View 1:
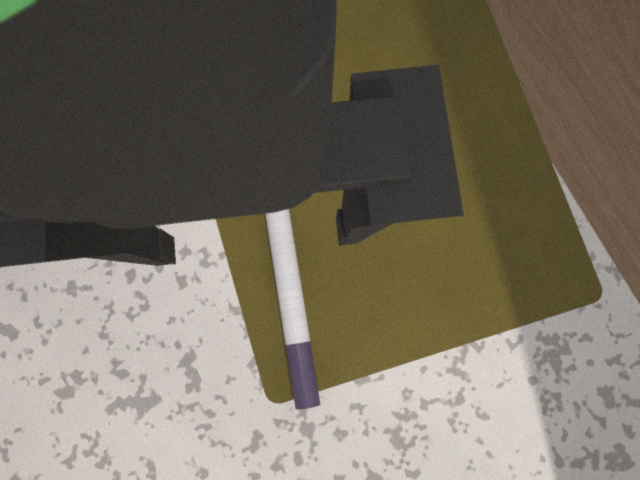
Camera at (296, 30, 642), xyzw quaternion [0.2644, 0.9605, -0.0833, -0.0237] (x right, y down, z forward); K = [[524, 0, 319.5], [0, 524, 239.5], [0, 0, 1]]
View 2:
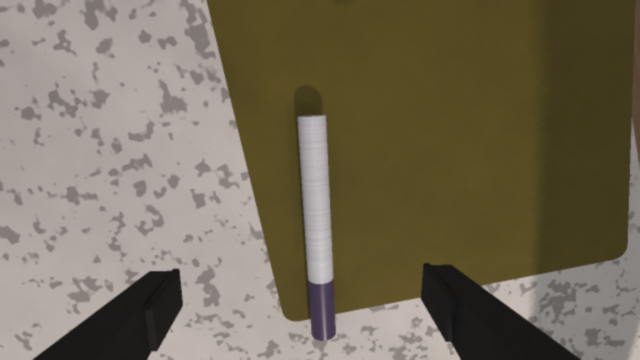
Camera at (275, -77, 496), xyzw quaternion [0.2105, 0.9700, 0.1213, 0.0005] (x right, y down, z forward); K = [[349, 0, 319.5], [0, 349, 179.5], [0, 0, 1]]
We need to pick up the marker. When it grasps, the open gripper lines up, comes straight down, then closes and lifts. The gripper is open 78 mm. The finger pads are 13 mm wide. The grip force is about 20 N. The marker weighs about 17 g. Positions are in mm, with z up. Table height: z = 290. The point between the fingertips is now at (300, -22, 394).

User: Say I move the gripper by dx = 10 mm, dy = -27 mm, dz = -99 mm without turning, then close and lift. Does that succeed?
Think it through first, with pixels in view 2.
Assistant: Open fingertips: (200, 164) and (334, 163)
Their height above the table: 5 mm
Way in: clear.
The fingers overlap it by 11 mm from their tips.
Width at the pads: 20 mm
Once gripped, the pads press on it head-on.
Weight: about 17 g
Center of mass: (318, 233), 43 mm horizontally from the middle of where it's gripped
The pads can hold that.
Answer: Yes.

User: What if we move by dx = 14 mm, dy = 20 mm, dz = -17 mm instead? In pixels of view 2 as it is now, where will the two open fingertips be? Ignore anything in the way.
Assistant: (189, 319) and (390, 313)

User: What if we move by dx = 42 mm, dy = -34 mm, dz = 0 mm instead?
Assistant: (4, 250) and (262, 245)
